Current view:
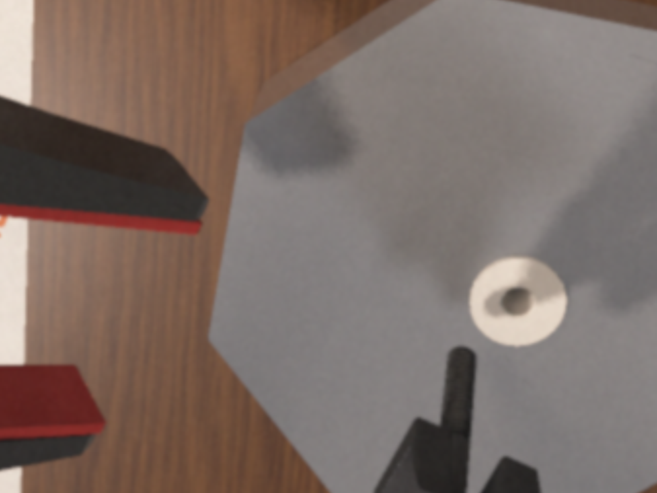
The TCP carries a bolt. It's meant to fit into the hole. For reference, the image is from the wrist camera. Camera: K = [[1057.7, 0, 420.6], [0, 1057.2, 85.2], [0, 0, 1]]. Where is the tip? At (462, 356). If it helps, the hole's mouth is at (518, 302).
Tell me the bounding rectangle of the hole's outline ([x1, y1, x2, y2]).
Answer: [502, 288, 534, 316]
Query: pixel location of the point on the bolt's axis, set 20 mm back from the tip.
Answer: (453, 450)
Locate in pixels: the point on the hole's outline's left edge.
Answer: (502, 305)
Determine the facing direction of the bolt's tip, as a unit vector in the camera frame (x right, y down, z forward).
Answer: [0.10, -0.46, 0.88]
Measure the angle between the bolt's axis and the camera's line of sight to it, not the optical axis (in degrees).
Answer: 42°
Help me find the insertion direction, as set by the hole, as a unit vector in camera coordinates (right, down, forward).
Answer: [-0.01, -0.28, 0.96]
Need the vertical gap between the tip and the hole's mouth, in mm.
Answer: 10.2 mm
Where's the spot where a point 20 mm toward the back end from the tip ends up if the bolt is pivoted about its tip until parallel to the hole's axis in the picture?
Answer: (469, 429)
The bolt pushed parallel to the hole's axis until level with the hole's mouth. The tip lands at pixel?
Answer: (459, 325)
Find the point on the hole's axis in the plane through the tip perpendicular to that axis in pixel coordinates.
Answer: (524, 332)
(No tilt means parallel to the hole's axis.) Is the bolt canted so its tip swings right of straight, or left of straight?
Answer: Right
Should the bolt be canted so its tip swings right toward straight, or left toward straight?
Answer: Left
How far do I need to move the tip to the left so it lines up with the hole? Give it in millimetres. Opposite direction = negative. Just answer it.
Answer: -10.6
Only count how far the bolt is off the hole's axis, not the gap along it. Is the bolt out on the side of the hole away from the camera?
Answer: Yes
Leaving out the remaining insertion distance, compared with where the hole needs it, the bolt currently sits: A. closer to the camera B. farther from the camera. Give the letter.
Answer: B
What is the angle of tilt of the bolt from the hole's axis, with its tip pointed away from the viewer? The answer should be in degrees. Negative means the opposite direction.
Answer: -10
